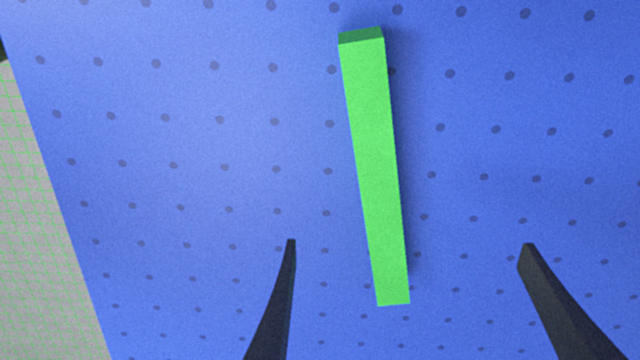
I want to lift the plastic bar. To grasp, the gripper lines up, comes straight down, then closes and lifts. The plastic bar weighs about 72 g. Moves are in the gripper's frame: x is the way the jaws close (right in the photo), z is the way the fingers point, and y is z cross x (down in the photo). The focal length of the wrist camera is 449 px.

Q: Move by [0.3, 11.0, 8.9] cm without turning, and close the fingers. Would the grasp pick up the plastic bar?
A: Yes

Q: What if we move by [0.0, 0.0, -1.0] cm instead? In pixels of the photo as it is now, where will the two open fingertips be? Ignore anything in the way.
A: [294, 269] and [529, 273]

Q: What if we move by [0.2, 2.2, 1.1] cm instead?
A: [305, 274] and [503, 278]

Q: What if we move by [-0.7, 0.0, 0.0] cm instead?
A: [277, 250] and [499, 254]

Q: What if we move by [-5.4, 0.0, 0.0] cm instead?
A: [152, 248] and [371, 252]

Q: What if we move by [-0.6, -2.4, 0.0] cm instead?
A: [277, 197] and [518, 201]

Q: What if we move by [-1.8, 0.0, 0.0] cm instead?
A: [247, 249] and [469, 253]

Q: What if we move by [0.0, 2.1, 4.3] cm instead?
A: [303, 225] and [477, 228]
